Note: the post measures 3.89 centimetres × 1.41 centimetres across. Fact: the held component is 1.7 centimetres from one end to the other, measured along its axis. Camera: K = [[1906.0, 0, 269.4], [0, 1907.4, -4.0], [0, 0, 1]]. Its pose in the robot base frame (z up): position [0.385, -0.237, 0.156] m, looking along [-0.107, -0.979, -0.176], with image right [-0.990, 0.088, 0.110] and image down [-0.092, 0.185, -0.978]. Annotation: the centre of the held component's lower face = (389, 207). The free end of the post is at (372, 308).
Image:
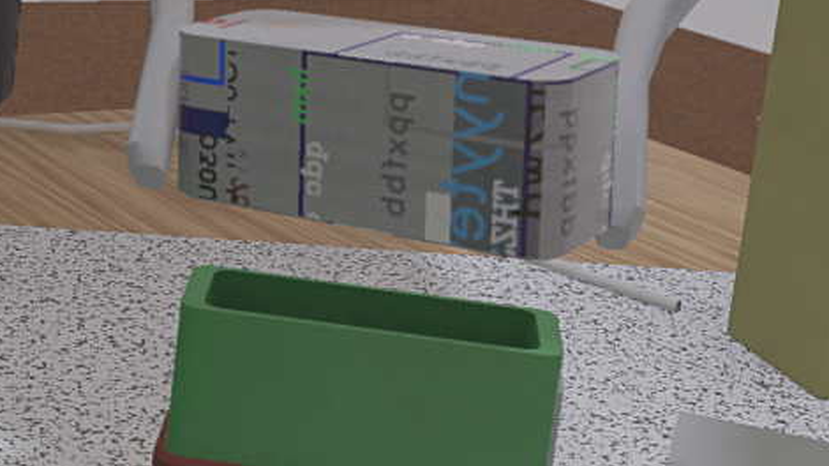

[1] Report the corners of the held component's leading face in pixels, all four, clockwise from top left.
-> (162, 193), (255, 158), (623, 222), (551, 266)
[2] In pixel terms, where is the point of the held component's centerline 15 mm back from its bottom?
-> (393, 58)
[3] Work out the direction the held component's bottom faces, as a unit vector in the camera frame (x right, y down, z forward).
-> [-0.02, 0.99, 0.16]
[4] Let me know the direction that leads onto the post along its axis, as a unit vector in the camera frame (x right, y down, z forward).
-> [-0.11, 0.98, 0.18]
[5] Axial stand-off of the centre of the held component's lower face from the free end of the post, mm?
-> 12.8 mm
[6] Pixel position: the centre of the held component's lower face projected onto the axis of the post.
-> (387, 189)
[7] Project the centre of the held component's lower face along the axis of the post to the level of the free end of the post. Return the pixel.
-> (373, 329)
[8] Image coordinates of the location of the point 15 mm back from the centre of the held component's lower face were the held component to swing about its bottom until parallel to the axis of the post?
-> (407, 59)
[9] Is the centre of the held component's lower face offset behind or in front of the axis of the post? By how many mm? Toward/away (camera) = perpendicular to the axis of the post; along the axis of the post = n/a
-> in front, 6.4 mm
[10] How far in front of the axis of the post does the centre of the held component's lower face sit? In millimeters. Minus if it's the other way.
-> 6.4
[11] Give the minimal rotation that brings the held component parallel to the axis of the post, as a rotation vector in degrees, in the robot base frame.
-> [-1, -5, 0]
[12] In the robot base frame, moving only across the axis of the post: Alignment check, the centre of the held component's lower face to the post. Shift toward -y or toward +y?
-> -y
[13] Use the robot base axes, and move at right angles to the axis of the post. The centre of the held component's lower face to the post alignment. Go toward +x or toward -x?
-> -x
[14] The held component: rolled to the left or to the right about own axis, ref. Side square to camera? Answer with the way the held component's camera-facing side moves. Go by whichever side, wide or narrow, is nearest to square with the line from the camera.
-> left
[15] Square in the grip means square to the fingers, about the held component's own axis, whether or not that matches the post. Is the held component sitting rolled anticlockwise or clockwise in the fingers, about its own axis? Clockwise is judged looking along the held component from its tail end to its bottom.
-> clockwise
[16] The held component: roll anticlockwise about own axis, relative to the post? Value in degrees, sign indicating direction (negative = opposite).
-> -27
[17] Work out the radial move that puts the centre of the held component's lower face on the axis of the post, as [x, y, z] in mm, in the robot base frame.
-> [-0.8, -6.3, 0.0]
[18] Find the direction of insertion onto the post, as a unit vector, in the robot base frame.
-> [0.00, 0.00, -1.00]
